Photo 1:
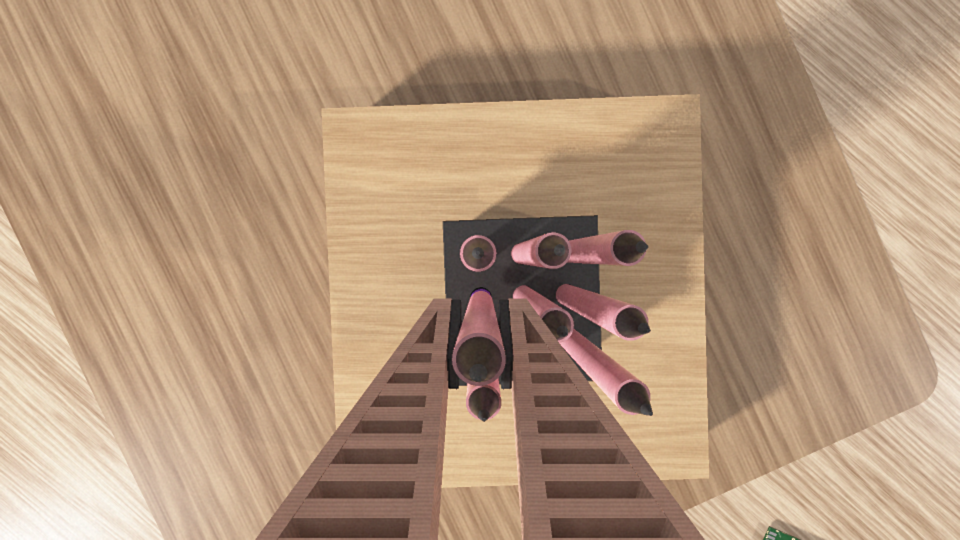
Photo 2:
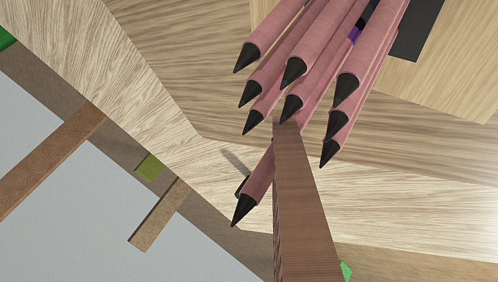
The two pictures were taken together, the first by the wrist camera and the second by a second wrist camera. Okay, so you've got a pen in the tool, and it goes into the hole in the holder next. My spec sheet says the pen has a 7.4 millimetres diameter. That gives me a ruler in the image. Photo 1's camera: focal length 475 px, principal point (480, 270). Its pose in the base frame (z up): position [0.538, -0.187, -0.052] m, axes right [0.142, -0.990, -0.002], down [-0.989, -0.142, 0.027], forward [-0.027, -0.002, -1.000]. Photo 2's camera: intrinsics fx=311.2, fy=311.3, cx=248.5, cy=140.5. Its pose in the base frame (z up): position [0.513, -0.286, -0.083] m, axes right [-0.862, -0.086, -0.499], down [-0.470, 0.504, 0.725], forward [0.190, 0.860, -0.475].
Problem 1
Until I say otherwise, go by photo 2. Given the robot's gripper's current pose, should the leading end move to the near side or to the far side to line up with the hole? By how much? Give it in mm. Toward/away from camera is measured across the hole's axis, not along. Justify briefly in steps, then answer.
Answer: Leading end at (352, 31), hole at (357, 23)
Gap along the axis ≈ 6.4 mm
Pushed straight in, it lands at (357, 23)
Its miss has a component of 0.2 px to the near side
Scale that way ≈ 1.9 px/mm
Offset = 0.2 / 1.9 = 0.1 mm
Answer: 0.1 mm to the far side
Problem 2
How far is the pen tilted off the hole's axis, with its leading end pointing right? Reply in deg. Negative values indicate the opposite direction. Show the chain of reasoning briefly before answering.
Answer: Leading end at (352, 31)
50 mm back along its center line: (309, 101)
If it were straight, that would be at (309, 101)
The difference has a component of 0.5 px left
At about 2.53 px/mm, that's 0.5 / 2.53 = 0.2 mm
Its rear end leans asin(0.2 / 50) = 0° that way
Answer: 0
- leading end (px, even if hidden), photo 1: (481, 299)
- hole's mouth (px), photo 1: (480, 298)
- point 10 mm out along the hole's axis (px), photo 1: (480, 300)
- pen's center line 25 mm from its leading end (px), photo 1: (480, 306)
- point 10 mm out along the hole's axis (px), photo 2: (350, 35)
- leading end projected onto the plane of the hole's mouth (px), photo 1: (481, 298)
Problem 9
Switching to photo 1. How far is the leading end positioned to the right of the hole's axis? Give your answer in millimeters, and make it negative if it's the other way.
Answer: 0.1
